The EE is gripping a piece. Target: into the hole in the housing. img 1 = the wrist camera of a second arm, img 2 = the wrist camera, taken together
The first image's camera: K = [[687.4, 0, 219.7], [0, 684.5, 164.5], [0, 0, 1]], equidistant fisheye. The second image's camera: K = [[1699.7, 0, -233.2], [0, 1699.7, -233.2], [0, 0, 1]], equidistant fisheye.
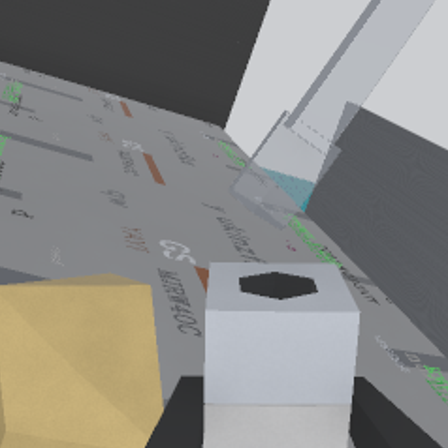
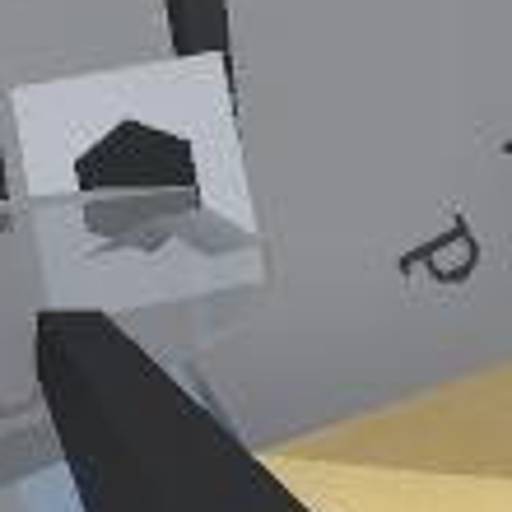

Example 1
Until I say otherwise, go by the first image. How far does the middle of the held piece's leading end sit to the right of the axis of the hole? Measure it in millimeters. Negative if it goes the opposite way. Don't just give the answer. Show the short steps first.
Leading end at (256, 209), hole at (277, 284)
Gap along the axis ≈ 13.6 mm
Pushed straight in, it lands at (255, 265)
Its miss has a component of 23.5 px left
Scale that way ≈ 4.43 px/mm
Offset = 23.5 / 4.43 = 5.3 mm
Answer: -5.3
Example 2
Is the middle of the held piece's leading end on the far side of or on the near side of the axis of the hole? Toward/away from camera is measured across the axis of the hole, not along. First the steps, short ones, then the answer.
The first image: leading end at (256, 209), hole at (277, 284)
The second image: leading end at (211, 276), hole at (138, 185)
Let g be the gap along the axis, d the offset away from the first image's camera, and s the offset to the right in the first image
s ≈ -5.3 mm
In the first image it looks 17.2 mm out along the axis: 0.95 g + 0.32 d + 0.01 s = 17.2
In the second image it looks 14.7 mm across the axis (down is positive): 0.95 d - 0.3 s = 14.7
Solving: g = 13.5 mm, d = 13.8 mm
Answer: Far side
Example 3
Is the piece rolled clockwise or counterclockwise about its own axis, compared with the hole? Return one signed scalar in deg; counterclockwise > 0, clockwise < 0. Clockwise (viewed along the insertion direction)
-11
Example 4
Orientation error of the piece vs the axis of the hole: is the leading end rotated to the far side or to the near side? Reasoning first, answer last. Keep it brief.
If it were straight, the piece would be seen about 78° from end-on
It's seen about 82° from end-on
Its back end leans 82 - 78 = 4° to the far side, so its leading end points to the near side
Answer: Near side
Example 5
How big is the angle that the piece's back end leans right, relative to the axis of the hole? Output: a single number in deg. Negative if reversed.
34
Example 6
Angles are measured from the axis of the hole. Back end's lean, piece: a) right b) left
a
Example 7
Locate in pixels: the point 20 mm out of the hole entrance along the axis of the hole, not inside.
(281, 194)
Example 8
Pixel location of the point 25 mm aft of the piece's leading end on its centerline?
(320, 121)
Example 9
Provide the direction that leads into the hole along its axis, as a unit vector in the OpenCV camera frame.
[-0.02, 0.99, 0.15]
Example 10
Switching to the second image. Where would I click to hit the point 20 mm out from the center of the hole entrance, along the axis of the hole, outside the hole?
(169, 171)
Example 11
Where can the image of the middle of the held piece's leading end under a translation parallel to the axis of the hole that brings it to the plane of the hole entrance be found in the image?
(188, 279)
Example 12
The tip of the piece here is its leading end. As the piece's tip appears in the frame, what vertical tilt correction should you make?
Tip tilted down
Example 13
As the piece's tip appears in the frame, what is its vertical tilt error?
Tip tilted up
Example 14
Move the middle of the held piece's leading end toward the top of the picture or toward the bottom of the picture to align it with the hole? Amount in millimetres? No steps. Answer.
13.3 mm up
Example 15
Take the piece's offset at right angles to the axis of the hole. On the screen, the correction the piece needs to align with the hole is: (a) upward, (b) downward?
(a) upward
